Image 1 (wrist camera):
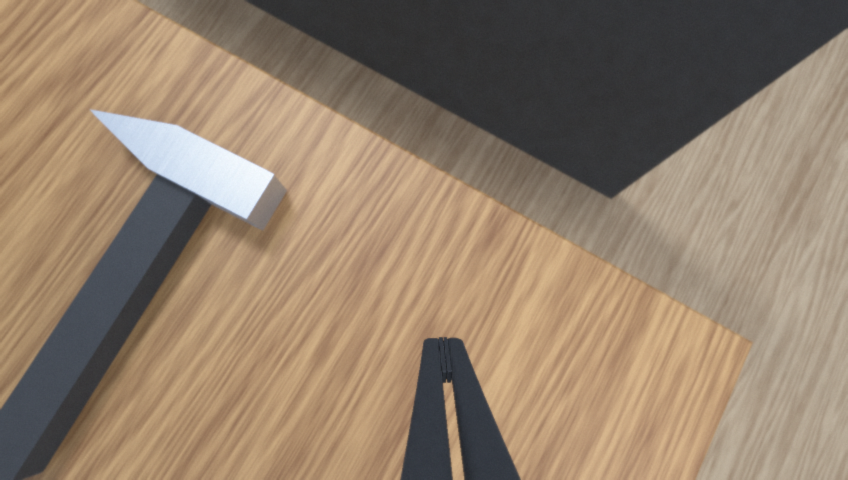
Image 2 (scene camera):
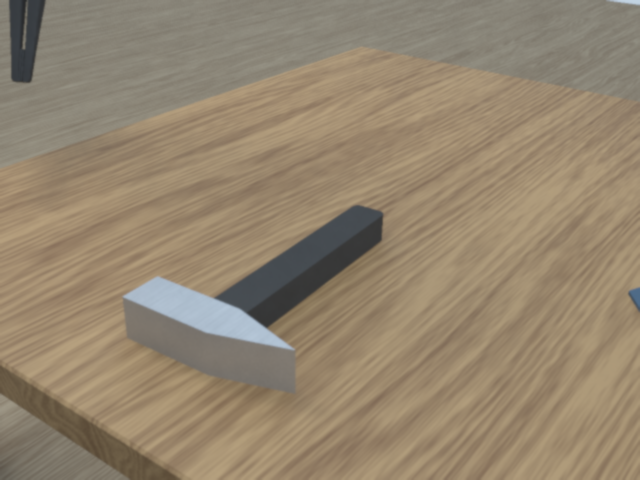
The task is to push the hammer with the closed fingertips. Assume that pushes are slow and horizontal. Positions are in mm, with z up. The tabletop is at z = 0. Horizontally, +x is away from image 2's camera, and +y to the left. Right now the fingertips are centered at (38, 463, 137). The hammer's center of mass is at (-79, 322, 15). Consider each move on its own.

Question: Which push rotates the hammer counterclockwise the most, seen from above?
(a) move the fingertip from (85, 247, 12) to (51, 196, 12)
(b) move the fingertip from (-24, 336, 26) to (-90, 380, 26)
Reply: (b)

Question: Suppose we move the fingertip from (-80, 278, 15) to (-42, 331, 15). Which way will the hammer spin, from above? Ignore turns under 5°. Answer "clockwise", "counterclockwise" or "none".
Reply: counterclockwise

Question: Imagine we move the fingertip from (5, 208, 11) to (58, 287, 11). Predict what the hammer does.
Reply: It slides, and turns counterclockwise by about 30° (seen from above).

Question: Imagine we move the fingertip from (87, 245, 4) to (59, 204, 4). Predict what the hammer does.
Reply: It slides, and turns clockwise by about 10° (seen from above).

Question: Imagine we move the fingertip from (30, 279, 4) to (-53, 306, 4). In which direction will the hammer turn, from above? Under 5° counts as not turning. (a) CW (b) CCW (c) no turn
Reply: a

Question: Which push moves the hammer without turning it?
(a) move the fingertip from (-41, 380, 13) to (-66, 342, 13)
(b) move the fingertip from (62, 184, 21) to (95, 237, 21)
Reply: (a)

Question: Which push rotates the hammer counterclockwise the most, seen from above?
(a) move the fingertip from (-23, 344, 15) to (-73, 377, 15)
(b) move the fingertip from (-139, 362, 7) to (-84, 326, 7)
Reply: (a)

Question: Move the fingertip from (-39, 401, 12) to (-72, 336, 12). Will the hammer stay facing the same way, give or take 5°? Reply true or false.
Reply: true

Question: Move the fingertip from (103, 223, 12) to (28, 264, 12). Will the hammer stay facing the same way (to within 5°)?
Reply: Yes

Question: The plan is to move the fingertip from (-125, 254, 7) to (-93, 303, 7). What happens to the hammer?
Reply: It slides, and turns clockwise by about 5° (seen from above).
